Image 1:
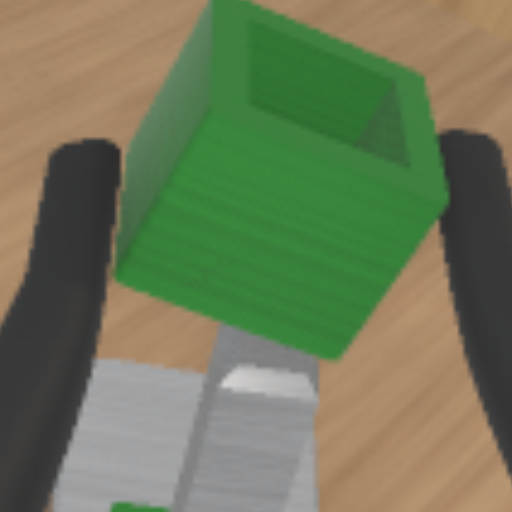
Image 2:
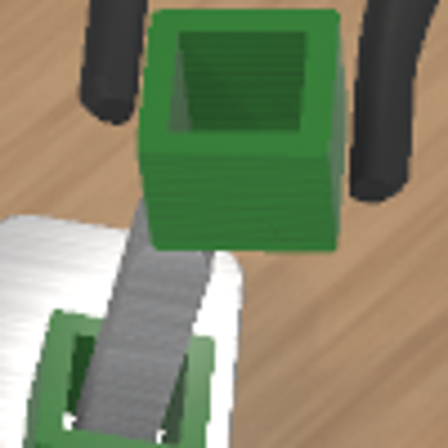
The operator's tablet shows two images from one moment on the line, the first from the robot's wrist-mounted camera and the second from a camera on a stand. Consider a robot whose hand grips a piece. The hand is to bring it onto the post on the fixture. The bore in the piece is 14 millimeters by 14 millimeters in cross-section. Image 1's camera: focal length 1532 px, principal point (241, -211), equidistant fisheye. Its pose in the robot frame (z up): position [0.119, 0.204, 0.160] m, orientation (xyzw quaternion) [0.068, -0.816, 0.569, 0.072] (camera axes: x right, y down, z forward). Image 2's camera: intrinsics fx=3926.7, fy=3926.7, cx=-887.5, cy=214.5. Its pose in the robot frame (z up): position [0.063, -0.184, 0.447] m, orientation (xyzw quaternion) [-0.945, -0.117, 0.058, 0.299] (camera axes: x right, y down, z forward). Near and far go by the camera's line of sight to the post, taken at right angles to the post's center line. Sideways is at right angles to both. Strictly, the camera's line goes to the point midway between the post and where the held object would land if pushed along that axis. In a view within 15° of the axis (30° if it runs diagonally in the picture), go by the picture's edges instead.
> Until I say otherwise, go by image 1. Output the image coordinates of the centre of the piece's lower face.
(228, 251)
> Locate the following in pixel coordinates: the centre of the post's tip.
(272, 348)
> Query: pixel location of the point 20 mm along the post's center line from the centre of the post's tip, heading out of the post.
(321, 173)
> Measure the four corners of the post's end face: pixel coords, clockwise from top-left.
(240, 322), (303, 331), (305, 374), (239, 364)
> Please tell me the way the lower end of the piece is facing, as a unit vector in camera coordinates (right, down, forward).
[-0.44, 0.85, 0.30]
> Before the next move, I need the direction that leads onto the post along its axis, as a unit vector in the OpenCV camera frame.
[-0.20, 0.92, 0.34]
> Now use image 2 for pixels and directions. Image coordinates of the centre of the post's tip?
(178, 227)
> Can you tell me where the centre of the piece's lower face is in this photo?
(249, 180)
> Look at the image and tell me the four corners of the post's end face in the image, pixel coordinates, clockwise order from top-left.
(154, 203), (206, 211), (202, 252), (149, 244)
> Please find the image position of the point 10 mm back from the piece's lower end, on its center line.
(243, 126)
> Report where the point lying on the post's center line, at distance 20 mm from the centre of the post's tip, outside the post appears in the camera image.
(210, 125)
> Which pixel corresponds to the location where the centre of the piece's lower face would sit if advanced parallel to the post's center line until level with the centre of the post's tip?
(231, 233)
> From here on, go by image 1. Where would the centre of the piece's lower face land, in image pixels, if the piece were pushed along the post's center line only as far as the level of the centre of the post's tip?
(205, 341)
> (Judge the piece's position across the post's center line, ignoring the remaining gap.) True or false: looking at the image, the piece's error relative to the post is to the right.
False
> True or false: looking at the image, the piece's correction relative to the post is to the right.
True
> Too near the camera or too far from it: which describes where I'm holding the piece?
Too near the camera.
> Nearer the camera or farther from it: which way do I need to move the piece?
Farther from it.
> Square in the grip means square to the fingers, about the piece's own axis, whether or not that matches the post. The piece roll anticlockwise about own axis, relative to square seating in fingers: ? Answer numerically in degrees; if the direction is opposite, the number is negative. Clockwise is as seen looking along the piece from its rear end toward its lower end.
0
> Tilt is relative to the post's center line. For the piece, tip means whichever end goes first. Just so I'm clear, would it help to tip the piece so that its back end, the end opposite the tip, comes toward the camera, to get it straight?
Yes
